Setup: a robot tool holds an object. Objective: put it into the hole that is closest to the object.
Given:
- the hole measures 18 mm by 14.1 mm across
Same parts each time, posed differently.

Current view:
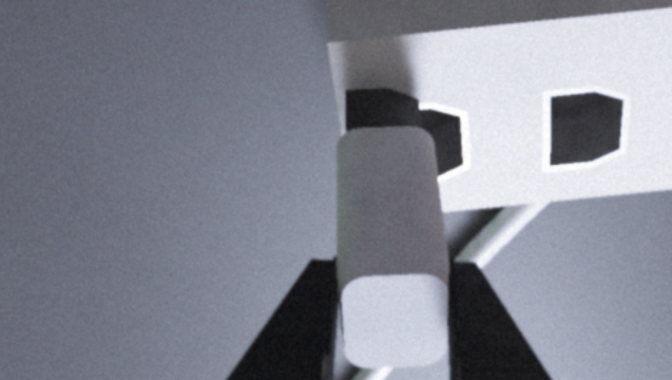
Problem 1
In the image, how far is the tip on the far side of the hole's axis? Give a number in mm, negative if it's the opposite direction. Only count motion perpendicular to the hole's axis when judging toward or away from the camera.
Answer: -6.5

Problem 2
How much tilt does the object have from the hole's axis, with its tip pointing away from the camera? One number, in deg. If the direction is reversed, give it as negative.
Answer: +4.7

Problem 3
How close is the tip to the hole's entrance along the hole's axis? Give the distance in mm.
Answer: 1.3 mm

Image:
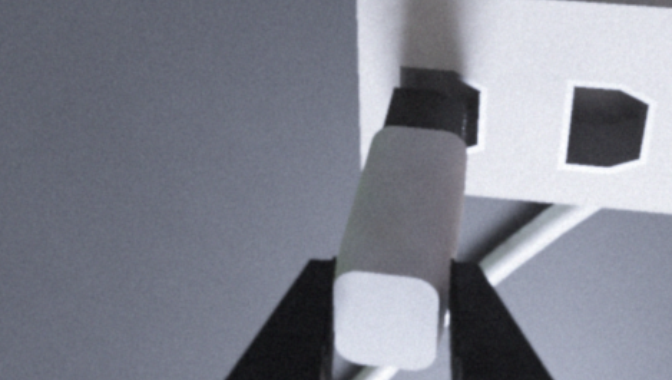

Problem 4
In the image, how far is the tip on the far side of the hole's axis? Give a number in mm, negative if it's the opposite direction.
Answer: +1.2

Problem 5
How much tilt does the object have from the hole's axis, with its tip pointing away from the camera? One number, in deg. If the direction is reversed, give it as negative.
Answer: 0.0

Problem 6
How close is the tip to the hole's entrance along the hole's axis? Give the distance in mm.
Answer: 3.5 mm

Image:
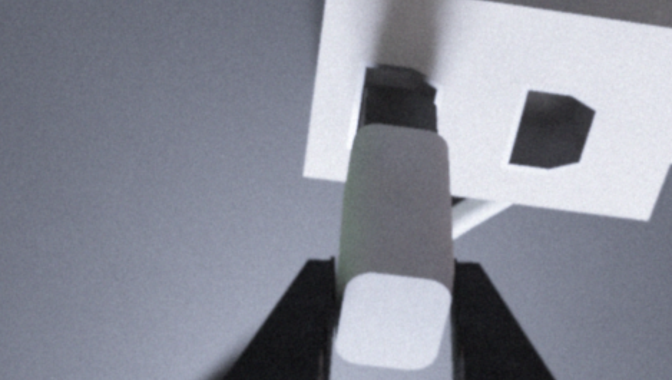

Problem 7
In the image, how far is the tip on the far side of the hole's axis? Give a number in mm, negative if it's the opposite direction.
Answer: 0.0

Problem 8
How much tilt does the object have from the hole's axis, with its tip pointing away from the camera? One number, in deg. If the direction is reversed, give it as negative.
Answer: 0.0

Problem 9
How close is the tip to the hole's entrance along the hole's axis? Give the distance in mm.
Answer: 4.9 mm

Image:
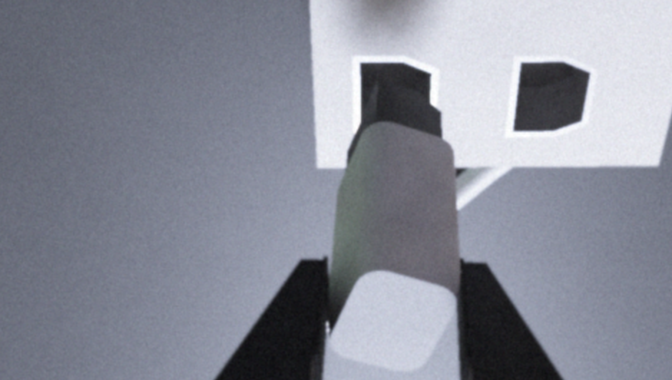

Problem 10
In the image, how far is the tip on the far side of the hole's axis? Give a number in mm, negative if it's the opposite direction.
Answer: -2.3

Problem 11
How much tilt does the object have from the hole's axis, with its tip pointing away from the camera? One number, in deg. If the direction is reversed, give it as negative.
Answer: +5.6

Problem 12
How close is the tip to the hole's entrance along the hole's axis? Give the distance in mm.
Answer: 11.0 mm
